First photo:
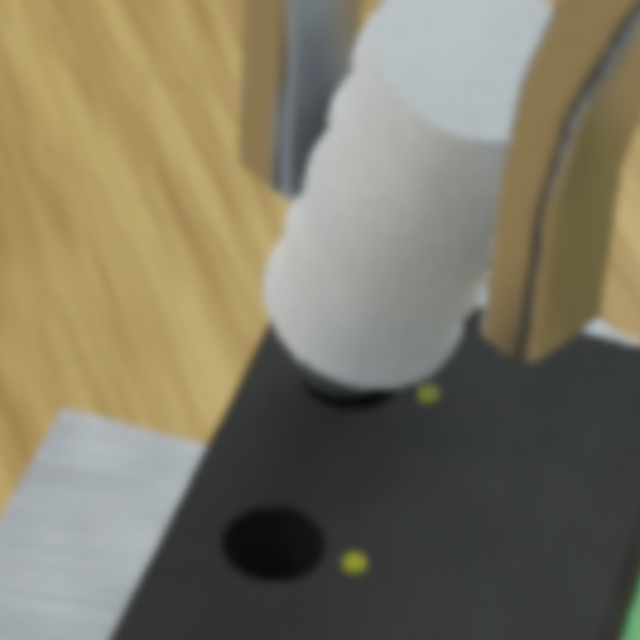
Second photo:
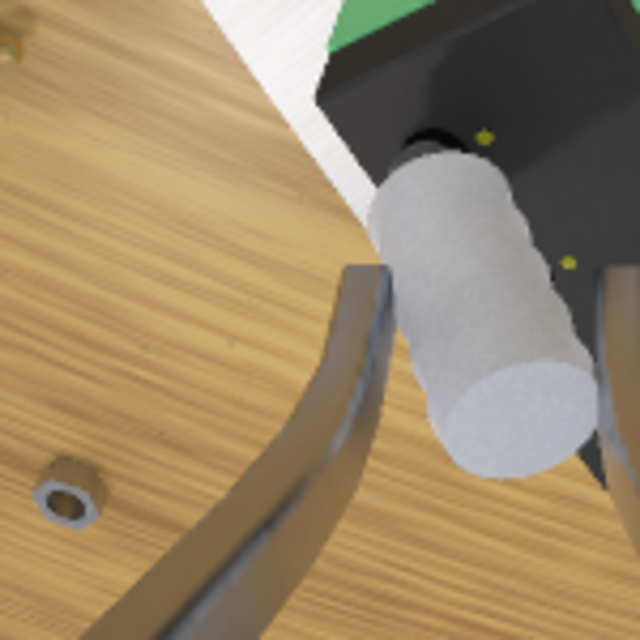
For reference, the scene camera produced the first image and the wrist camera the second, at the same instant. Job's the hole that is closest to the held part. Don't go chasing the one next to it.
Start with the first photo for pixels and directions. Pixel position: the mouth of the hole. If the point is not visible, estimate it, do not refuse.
(351, 376)

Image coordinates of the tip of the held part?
(336, 358)

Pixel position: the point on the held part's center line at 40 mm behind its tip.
(455, 102)

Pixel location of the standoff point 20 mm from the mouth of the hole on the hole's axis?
(363, 208)

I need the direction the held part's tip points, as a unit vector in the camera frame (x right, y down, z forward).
[-0.22, 0.50, 0.84]

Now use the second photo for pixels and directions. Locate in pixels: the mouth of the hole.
(435, 158)

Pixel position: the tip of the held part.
(422, 167)

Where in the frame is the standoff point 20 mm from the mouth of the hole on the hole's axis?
(418, 252)

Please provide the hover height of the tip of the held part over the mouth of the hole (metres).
0.0014 m

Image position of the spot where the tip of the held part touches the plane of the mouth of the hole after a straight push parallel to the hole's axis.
(423, 161)

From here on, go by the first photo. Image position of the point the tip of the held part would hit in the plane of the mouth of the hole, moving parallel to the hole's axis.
(336, 369)

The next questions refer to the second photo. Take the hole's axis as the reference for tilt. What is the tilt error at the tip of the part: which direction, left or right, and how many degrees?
Left, 19°

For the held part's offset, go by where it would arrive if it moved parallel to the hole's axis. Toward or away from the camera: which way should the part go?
Toward the camera

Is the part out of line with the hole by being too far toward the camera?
No

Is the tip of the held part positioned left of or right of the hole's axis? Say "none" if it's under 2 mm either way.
none
